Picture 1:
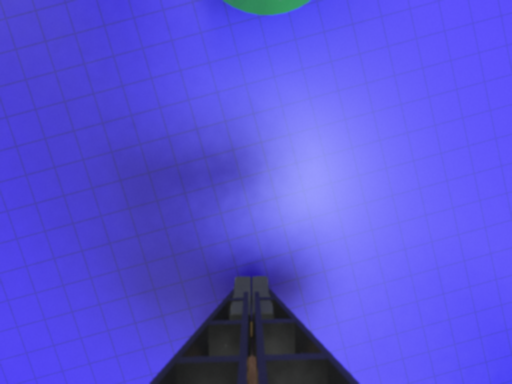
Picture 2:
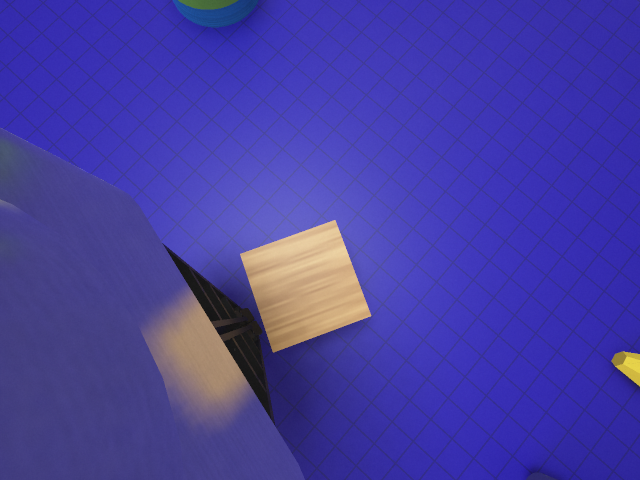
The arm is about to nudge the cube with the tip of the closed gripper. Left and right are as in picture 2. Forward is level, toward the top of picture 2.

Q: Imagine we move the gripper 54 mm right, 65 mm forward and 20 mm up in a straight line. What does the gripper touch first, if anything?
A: The cube
